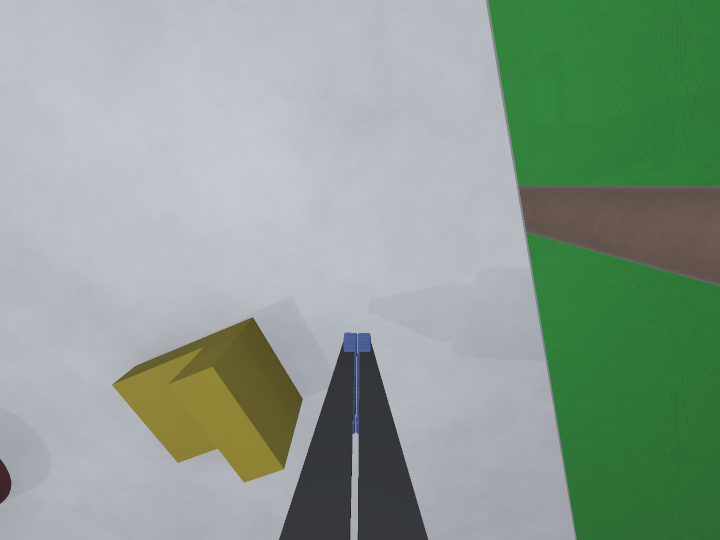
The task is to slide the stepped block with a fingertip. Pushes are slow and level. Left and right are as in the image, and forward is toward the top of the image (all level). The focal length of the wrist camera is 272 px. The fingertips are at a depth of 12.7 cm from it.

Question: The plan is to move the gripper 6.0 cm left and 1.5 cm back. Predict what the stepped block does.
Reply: It slides, and turns counterclockwise by about 15° (seen from above).

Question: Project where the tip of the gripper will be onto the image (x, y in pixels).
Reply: [232, 366]

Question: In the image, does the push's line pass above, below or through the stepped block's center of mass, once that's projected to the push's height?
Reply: Above it

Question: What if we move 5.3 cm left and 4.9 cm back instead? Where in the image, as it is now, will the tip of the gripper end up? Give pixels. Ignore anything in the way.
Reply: [255, 421]
